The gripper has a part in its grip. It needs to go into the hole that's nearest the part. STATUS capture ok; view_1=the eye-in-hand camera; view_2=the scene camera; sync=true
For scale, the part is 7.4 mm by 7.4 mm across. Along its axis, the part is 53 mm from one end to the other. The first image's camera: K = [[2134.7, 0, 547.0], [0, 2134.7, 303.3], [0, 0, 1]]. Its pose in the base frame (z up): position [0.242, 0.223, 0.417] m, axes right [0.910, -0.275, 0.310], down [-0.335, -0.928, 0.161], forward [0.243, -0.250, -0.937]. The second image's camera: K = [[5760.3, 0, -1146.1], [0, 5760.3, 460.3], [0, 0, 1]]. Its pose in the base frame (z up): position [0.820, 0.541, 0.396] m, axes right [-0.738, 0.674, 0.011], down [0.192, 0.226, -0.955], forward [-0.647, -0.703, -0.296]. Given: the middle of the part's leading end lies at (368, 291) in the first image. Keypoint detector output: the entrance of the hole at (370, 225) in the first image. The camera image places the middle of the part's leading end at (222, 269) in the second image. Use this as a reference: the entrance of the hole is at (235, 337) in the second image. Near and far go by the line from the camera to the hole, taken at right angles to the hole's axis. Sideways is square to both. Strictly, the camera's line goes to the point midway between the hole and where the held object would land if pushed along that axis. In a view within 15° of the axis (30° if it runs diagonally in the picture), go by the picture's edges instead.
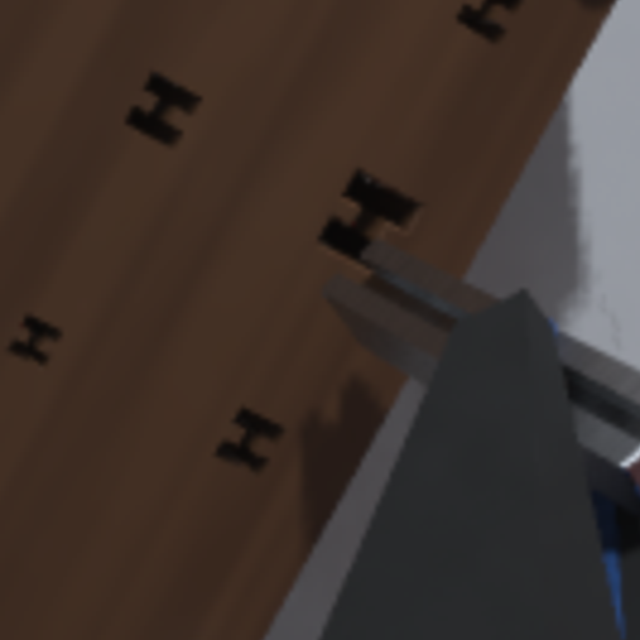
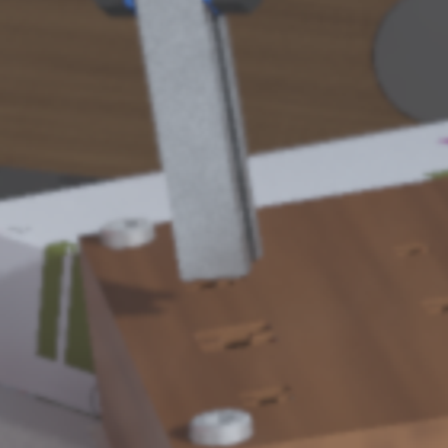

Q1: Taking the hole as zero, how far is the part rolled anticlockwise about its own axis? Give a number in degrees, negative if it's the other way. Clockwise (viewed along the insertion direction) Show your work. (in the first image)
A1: Across its leading end, its midline runs from (339, 317) to (397, 265)
Matched to the hole, that would run from (349, 326) to (387, 256)
So it's rolled about 23° clockwise
Answer: -23

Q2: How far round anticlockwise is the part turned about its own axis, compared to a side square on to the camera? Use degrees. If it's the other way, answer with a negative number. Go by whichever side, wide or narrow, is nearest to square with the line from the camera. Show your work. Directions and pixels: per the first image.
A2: Across its leading end, its midline runs from (339, 317) to (397, 265)
Square to the camera, that would run from (348, 326) to (387, 257)
So it's rolled about 21° clockwise
Answer: -21

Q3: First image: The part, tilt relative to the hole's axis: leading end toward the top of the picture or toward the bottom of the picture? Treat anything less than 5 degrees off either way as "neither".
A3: neither

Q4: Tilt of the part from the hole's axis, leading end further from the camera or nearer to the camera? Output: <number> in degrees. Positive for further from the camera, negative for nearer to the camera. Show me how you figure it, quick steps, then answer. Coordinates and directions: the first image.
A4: If it were straight, the part would be seen about 28° from end-on
It's seen about 29° from end-on
Its rear end leans 29 - 28 = 1° further from the camera, so its leading end points nearer to the camera
Answer: -1
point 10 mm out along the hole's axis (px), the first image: (413, 248)
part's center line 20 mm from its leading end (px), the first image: (468, 347)
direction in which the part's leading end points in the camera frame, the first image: [-0.50, -0.25, 0.83]
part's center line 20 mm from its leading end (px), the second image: (195, 102)
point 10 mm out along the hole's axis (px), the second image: (224, 253)
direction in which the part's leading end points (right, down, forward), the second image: [0.22, 0.93, 0.29]
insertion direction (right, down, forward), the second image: [0.19, 0.94, 0.27]
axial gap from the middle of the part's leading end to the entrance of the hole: 6.5 mm
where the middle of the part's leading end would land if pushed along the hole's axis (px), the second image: (229, 323)
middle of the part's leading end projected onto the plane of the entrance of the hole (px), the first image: (341, 275)
